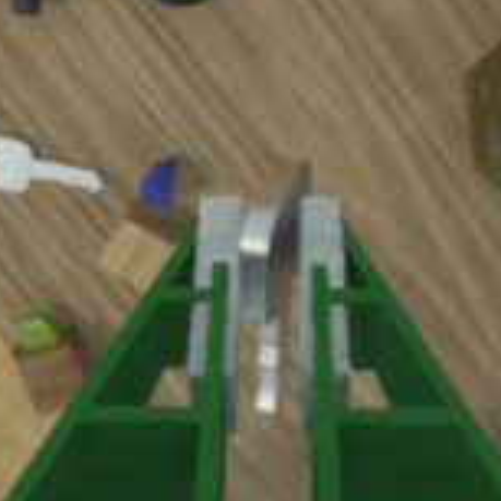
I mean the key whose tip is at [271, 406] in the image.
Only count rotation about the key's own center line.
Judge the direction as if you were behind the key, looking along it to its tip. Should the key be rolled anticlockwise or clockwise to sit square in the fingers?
Anticlockwise
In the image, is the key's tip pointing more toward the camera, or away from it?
Away
